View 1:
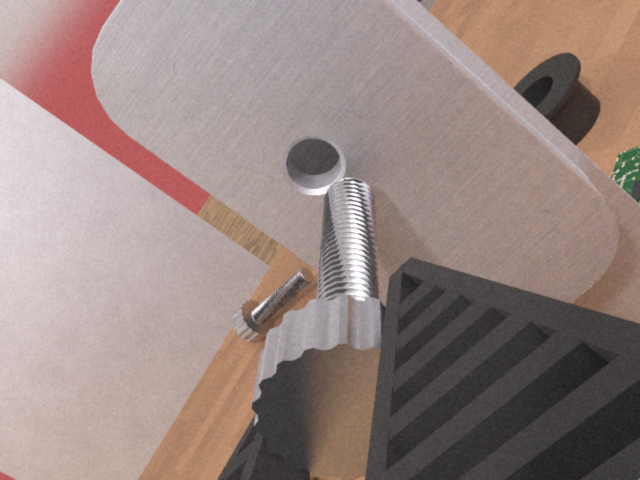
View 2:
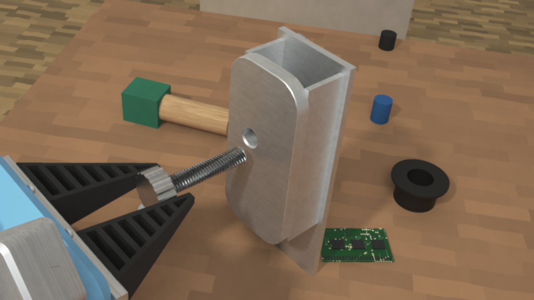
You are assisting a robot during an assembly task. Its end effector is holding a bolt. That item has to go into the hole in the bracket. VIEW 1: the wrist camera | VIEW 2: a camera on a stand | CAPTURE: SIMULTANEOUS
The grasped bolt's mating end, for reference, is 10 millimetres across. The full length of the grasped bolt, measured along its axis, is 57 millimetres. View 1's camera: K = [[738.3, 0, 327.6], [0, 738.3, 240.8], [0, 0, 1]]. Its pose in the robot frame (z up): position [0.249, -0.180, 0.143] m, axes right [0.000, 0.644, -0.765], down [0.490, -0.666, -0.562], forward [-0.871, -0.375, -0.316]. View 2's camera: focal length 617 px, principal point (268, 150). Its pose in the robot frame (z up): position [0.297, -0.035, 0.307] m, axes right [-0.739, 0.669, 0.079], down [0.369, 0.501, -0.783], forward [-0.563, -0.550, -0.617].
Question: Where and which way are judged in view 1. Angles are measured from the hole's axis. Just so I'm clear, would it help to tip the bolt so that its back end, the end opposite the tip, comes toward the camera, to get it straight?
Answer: Yes
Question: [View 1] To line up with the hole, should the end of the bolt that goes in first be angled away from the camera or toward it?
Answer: away
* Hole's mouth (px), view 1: (313, 166)
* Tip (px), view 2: (241, 154)
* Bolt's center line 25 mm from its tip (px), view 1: (348, 272)
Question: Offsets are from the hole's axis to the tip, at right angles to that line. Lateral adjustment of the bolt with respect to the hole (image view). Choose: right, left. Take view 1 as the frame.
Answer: Left
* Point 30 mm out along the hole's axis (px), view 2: (204, 158)
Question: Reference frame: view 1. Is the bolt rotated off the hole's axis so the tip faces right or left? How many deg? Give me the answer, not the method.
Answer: 2° right
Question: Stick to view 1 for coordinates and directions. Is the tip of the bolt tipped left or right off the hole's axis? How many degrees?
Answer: 2° right
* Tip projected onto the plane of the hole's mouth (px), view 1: (348, 185)
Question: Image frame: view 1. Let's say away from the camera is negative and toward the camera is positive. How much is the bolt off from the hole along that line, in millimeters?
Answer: -4 mm
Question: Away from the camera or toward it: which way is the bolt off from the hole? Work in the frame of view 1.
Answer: away
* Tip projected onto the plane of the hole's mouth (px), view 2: (250, 150)
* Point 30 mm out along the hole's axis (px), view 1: (310, 240)
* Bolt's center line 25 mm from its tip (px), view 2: (202, 171)
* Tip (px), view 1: (349, 199)
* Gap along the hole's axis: 6 mm
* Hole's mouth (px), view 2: (249, 137)
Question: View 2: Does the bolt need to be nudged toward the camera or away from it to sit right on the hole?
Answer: Toward it
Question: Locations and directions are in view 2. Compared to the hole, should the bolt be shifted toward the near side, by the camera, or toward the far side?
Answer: Toward the near side, 5 mm.
